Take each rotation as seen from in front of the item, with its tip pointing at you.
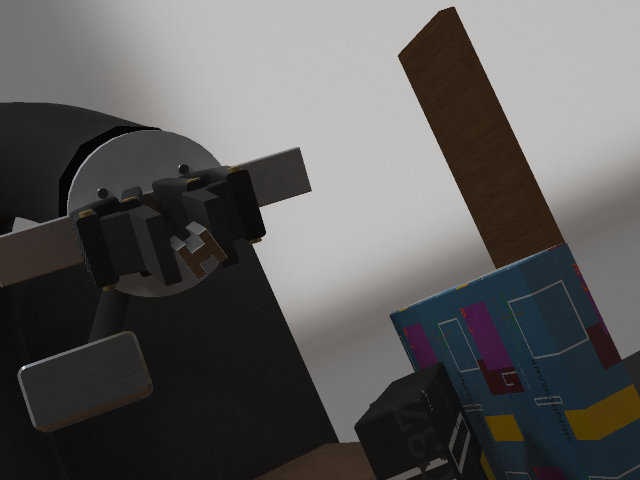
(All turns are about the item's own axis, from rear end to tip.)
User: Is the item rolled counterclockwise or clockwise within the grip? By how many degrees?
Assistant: Counterclockwise, 19 deg
